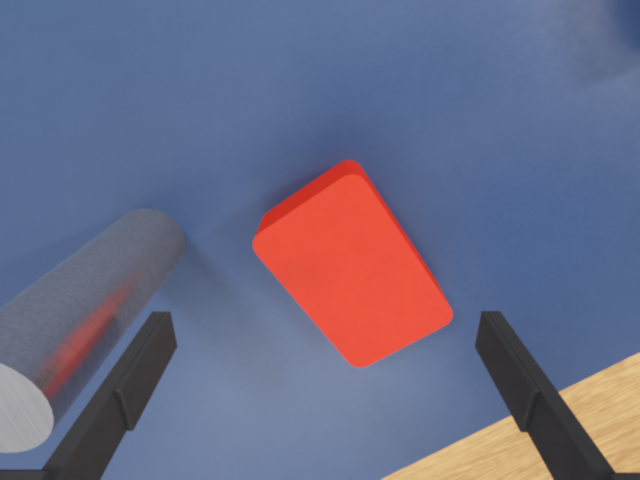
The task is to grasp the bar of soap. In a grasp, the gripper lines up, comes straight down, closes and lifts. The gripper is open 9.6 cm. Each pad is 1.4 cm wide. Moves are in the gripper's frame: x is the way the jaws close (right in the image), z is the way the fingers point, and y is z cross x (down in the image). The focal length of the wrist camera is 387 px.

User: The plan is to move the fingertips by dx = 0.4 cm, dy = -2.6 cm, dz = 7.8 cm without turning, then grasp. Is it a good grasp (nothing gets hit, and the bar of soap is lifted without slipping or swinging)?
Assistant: No

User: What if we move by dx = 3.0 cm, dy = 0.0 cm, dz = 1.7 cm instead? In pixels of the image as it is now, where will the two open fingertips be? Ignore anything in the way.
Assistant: (275, 300) and (546, 299)

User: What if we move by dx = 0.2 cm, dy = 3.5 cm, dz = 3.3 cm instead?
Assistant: (219, 349) and (442, 349)

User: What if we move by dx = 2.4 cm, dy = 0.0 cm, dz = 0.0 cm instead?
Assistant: (248, 328) and (553, 328)

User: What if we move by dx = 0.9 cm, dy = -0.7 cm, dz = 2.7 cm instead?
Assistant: (220, 269) and (477, 269)

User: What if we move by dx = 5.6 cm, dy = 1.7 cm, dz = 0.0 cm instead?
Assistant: (348, 370) and (638, 370)

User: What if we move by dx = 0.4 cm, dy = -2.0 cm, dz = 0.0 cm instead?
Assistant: (177, 274) and (502, 274)
